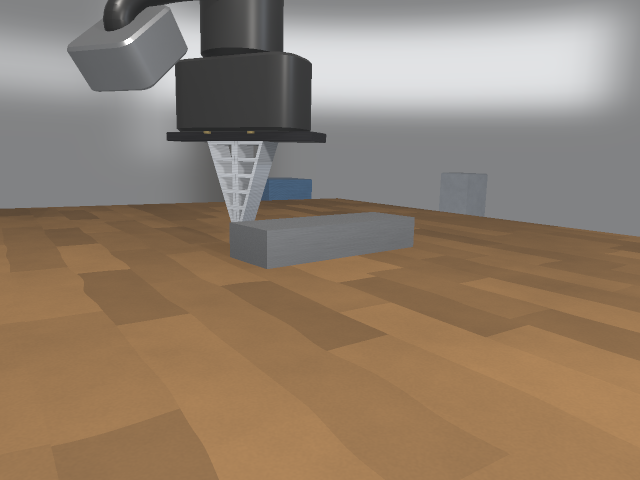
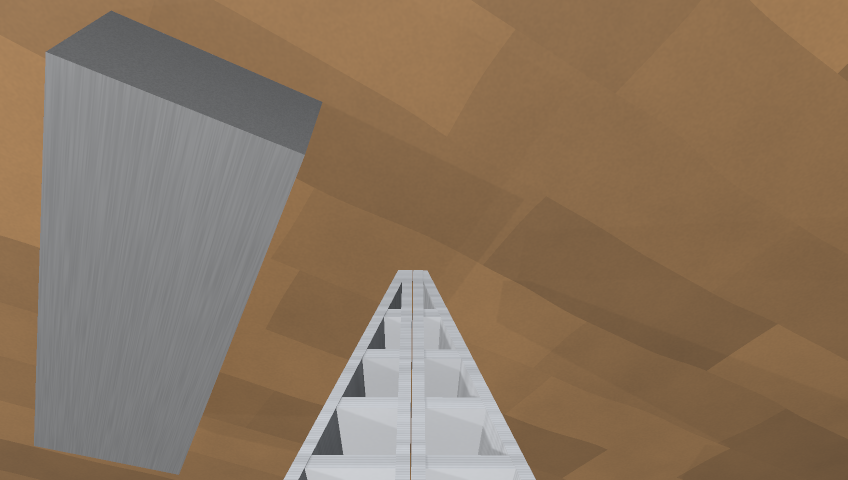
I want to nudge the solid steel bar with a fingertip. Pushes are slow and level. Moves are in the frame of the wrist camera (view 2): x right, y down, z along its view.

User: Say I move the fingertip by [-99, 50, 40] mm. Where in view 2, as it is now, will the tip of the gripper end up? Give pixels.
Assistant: [99, 440]

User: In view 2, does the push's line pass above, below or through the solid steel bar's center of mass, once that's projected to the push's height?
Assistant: Below it

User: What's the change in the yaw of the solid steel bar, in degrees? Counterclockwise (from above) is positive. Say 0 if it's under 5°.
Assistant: -20

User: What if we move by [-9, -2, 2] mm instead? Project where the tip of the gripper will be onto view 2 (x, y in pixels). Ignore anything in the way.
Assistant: [376, 287]

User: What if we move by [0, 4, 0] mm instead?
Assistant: [412, 310]

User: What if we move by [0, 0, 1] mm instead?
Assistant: [412, 294]

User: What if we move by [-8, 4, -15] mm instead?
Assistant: [372, 322]

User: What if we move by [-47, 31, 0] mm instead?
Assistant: [212, 426]
